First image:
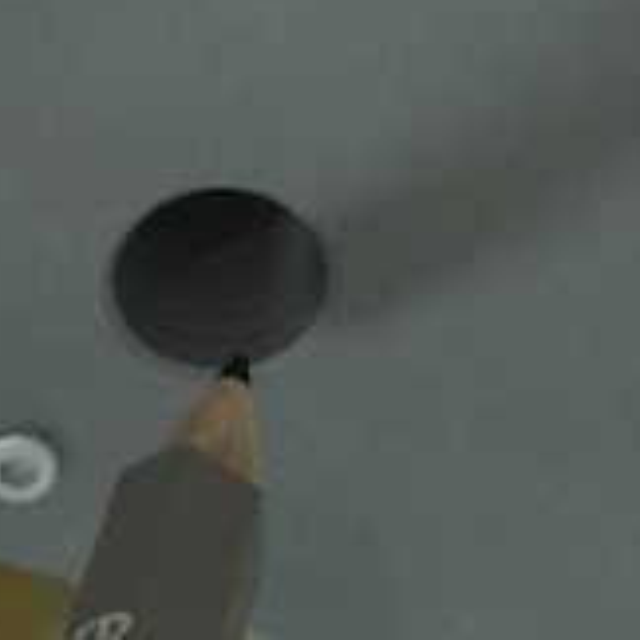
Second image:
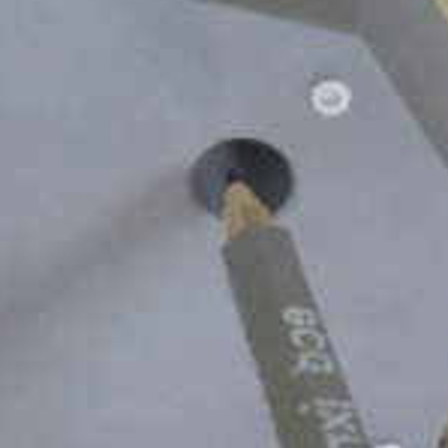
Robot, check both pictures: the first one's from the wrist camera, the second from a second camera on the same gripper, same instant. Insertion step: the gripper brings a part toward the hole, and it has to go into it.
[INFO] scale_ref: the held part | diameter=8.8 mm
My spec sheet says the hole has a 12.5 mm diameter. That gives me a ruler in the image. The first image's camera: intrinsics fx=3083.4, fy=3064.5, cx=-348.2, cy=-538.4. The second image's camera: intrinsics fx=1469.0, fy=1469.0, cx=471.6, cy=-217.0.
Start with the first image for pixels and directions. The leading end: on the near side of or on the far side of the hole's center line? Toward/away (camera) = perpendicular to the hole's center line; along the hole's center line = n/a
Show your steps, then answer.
The first image: leading end at [240, 360], hole at [221, 286]
The second image: leading end at [229, 173], hole at [241, 184]
Let g be the gap along the axis, d the offset away from the first image's camera, and s the offset to the right in the first image
s ≈ 0.3 mm
In the first image it looks 4.3 mm out along the axis: 0.57 g + 0.82 d = 4.3
In the second image it looks -1.1 mm out along the axis: 0.58 g - 0.75 d + 0.31 s = -1.1
Solving: g = 2.5 mm, d = 3.5 mm
Answer: Far side
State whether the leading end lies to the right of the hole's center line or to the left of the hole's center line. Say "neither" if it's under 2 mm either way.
neither
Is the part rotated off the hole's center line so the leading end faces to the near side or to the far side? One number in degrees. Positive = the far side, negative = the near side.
+6
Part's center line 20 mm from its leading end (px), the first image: [176, 567]
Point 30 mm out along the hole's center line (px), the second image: [217, 357]
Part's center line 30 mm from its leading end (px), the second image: [287, 344]
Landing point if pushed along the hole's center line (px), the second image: [231, 161]
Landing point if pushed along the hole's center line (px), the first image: [235, 335]
